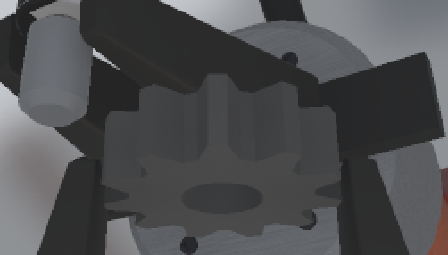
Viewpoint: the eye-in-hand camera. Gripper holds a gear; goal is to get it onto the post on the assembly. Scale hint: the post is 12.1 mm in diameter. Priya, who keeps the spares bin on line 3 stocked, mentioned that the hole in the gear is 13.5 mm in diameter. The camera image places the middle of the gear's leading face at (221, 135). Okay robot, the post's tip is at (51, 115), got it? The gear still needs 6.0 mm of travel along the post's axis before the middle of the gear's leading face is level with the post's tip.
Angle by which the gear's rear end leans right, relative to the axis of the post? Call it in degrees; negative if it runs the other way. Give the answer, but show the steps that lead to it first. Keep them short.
Leading end at (221, 135)
10 mm back along its center line: (221, 190)
If it were straight, that would be at (222, 189)
The difference has a component of 0.1 px left
At about 6.09 px/mm, that's 0.1 / 6.09 = 0.0 mm
Its rear end leans asin(0.0 / 10) = 0° that way
=> 0

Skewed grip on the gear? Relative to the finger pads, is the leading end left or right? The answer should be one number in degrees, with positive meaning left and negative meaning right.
0

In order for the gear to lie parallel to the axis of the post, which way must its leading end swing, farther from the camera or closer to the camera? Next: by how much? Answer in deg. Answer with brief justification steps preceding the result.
If it were straight, the gear would be seen about 61° from end-on
It's seen about 63° from end-on
Its rear end leans 63 - 61 = 2° farther from the camera, so its leading end points closer to the camera
=> farther, 2°

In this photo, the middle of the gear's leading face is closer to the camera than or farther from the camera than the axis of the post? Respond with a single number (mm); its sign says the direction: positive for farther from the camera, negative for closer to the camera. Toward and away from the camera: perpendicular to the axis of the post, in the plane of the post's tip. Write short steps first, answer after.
Leading end at (221, 135), post at (51, 115)
Gap along the axis ≈ 6.0 mm
Pushed straight on, it lands at (220, 105)
Its miss has a component of 19.9 px closer to the camera
Scale that way ≈ 2.89 px/mm
Offset = 19.9 / 2.89 = 6.9 mm
=> -6.9

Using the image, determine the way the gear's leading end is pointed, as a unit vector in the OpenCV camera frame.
[-0.01, -0.89, 0.46]

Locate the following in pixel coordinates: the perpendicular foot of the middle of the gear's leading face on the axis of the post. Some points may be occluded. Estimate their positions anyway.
(48, 145)
